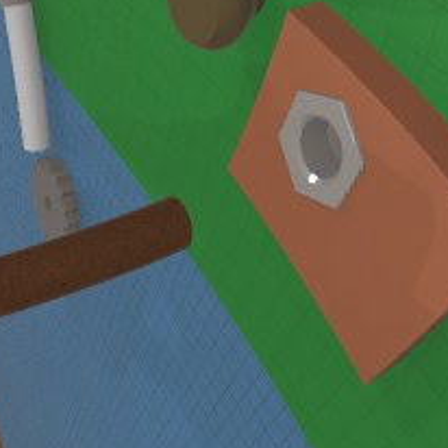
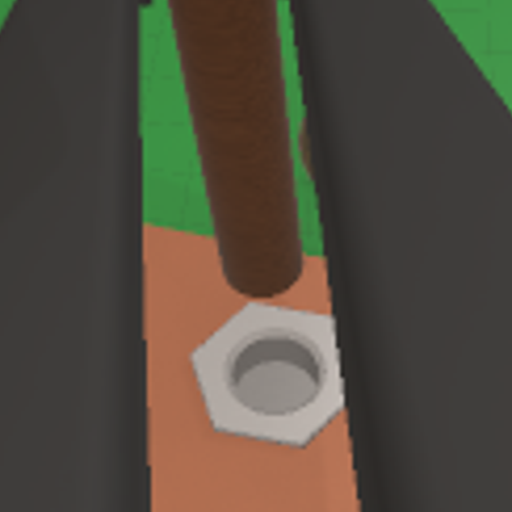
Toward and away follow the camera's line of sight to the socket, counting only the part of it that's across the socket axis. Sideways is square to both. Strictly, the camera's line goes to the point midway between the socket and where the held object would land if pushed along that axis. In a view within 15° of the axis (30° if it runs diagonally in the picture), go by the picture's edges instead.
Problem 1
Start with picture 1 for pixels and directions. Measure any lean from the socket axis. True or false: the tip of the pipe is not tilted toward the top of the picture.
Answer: False
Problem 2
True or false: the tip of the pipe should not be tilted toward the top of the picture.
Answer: True
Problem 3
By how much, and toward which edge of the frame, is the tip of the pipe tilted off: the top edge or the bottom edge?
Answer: 2° toward the top edge
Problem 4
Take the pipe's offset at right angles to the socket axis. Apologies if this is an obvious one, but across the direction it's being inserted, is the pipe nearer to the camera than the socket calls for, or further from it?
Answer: nearer
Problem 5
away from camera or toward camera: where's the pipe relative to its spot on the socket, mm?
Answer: toward camera, 1.2 mm
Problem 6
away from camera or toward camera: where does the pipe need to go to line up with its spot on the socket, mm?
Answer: away from camera, 1.2 mm
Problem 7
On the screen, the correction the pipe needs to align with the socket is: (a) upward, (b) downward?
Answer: (a) upward
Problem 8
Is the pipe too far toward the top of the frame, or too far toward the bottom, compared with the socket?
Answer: Too far toward the bottom
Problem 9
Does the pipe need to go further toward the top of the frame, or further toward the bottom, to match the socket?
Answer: Further toward the top
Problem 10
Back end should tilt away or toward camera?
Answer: toward
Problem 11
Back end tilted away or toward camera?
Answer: away
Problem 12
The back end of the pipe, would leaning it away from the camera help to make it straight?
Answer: No
